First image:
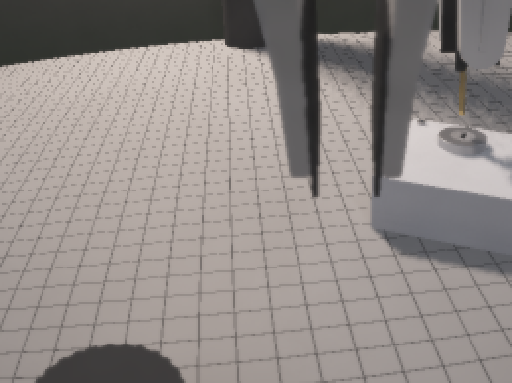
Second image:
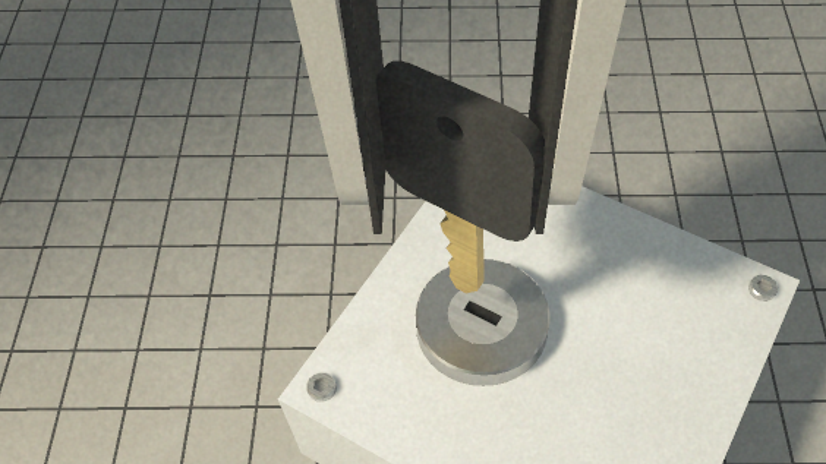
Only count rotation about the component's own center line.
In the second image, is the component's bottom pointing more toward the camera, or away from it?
Away
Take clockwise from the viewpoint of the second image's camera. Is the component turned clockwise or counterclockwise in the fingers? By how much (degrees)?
Clockwise, 31.5°
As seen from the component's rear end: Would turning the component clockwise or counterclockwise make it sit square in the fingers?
Counterclockwise
